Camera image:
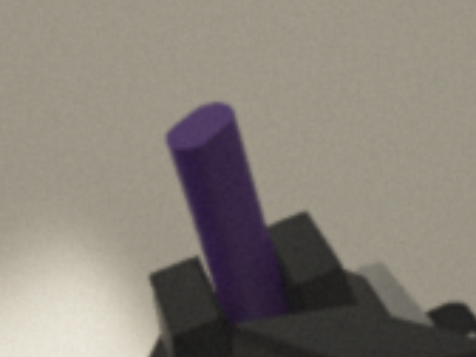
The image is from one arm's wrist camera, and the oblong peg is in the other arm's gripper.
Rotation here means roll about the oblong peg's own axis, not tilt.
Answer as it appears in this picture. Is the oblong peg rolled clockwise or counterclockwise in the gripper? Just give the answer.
Counterclockwise
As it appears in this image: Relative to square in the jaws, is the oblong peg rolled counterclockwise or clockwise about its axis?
Counterclockwise
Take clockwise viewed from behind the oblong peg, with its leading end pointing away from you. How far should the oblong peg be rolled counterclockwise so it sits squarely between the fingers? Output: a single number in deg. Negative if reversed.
27
